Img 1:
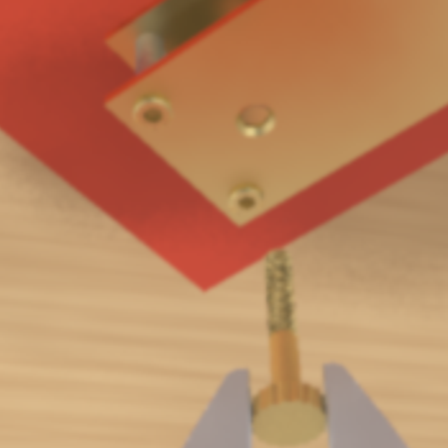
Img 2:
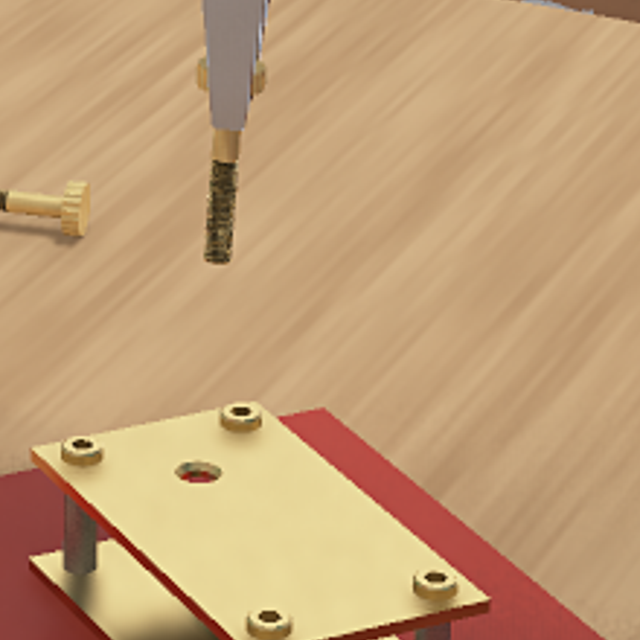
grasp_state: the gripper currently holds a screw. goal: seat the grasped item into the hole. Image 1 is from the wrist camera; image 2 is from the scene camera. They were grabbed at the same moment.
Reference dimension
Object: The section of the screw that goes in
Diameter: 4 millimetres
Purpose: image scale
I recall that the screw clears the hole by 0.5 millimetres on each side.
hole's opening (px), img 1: (255, 120)
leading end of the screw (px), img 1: (277, 258)
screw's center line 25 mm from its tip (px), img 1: (287, 399)
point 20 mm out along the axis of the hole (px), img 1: (268, 201)
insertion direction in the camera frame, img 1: [-0.14, -0.69, 0.71]
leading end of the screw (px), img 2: (217, 260)
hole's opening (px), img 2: (198, 472)
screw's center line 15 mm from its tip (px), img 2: (224, 159)
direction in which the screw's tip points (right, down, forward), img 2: [-0.08, 0.93, 0.36]
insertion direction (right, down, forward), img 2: [-0.04, 0.91, 0.42]
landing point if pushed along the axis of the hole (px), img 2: (209, 472)
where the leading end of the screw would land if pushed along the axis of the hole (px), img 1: (254, 113)
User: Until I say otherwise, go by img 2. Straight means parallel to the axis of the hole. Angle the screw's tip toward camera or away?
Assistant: away
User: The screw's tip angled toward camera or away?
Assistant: toward
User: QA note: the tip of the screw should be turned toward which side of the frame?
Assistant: Right
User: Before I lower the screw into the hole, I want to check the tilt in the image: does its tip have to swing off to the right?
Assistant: Yes
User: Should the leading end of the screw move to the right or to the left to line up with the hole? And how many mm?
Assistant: left, 1.6 mm
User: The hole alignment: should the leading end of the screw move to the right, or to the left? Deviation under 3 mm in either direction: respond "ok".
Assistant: ok
